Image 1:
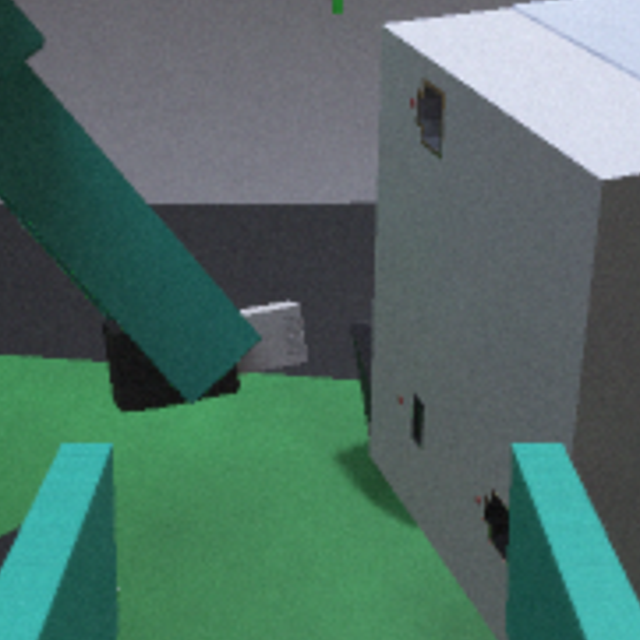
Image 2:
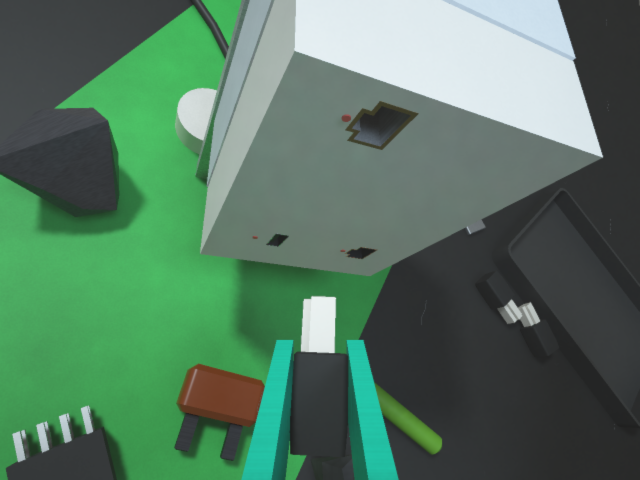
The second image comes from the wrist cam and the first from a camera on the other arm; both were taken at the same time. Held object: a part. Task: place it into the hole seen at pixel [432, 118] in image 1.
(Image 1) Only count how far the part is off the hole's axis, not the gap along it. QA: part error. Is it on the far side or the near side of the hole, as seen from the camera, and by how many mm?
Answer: Far side, 17.1 mm

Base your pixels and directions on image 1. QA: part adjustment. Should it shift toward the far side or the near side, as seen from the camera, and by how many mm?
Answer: Near side, 17.1 mm

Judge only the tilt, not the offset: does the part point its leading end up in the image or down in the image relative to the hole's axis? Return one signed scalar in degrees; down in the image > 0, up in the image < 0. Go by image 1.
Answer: 1

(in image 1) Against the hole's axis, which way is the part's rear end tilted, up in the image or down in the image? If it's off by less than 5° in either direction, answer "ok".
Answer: ok

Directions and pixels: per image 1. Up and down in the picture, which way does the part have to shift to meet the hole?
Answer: Up

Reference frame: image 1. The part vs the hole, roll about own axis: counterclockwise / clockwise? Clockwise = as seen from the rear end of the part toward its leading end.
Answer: Counterclockwise

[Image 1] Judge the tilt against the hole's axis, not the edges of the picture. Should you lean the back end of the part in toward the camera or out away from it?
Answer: toward

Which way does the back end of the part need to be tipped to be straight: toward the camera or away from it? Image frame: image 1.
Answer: The back end needs to be tipped toward the camera.

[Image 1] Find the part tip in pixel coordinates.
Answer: (298, 330)

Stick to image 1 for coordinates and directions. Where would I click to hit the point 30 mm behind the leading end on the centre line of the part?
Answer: (153, 358)

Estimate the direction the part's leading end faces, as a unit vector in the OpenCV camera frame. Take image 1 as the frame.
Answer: [0.94, -0.13, 0.30]

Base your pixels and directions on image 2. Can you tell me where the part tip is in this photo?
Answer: (323, 301)

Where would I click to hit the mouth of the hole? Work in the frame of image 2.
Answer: (381, 127)

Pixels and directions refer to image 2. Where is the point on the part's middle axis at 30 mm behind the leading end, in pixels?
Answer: (319, 416)

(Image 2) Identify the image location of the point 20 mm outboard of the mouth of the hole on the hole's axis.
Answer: (386, 208)

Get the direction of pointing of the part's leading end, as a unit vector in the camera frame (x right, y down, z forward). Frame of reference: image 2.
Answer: [0.04, -0.92, 0.38]

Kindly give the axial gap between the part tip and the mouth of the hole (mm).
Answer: 30.3 mm

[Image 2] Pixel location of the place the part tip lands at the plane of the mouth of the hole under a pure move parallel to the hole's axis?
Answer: (323, 205)

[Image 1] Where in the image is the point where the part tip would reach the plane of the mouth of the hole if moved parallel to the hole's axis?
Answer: (432, 301)
